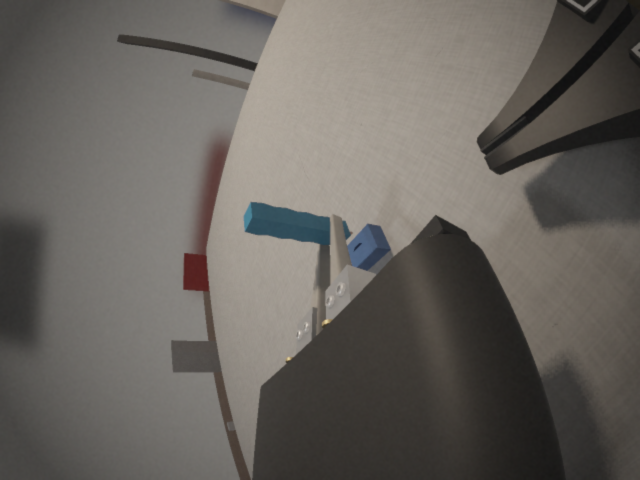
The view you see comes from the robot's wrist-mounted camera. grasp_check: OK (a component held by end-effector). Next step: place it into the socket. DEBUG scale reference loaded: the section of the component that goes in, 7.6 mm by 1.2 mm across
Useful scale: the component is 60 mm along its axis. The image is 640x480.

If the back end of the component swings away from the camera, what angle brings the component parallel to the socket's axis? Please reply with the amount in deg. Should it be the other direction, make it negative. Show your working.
If it were straight, the component would be seen about 53° from end-on
It's seen about 51° from end-on
Its back end leans 53 - 51 = 2° toward the camera, so its tip points away from the camera
Answer: 2
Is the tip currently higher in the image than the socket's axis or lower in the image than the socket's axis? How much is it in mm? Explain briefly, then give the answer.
Tip at (349, 235), socket at (357, 246)
Gap along the axis ≈ 13.7 mm
Pushed straight in, it lands at (367, 237)
Its miss has a component of 9.9 px up in the image
Scale that way ≈ 1.63 px/mm
Offset = 9.9 / 1.63 = 6.1 mm
Answer: higher, 6.1 mm
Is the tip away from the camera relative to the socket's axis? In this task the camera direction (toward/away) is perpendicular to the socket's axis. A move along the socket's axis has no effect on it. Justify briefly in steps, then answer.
Tip at (349, 235), socket at (357, 246)
Gap along the axis ≈ 13.7 mm
Pushed straight in, it lands at (367, 237)
Its miss has a component of 9.4 px toward the camera
Scale that way ≈ 1.05 px/mm
Offset = 9.4 / 1.05 = 9.0 mm
Answer: no
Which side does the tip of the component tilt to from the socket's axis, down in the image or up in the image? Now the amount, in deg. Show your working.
Tip at (349, 235)
50 mm back along its center line: (268, 220)
If it were straight, that would be at (266, 223)
The difference has a component of 3.3 px up in the image
At about 2.11 px/mm, that's 3.3 / 2.11 = 1.6 mm
Its back end leans asin(1.6 / 50) = 2° that way, so its tip points down in the image
Answer: down, 2°
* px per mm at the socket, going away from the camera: 1.0
